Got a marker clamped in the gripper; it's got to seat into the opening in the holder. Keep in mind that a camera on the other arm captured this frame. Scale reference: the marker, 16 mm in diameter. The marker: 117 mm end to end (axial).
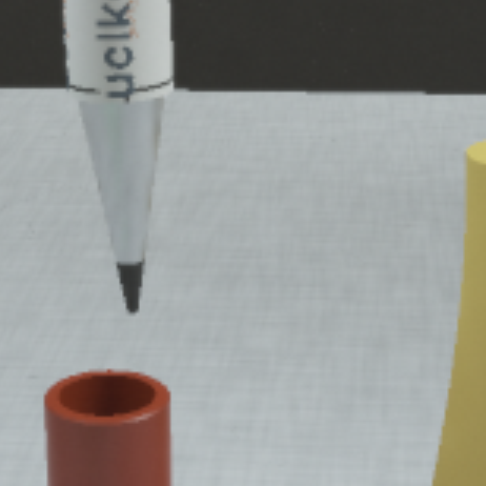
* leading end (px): [132, 312]
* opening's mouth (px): [106, 394]
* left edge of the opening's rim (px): [57, 396]
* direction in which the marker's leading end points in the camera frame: [0.05, 0.92, 0.38]
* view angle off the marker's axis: 70°
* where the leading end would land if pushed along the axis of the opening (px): [135, 407]
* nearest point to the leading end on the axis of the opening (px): [103, 300]

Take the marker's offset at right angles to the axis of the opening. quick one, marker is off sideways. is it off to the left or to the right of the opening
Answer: to the right

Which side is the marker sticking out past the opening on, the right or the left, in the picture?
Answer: right

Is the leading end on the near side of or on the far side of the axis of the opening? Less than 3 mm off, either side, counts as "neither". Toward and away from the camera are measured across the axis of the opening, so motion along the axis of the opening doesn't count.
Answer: near side
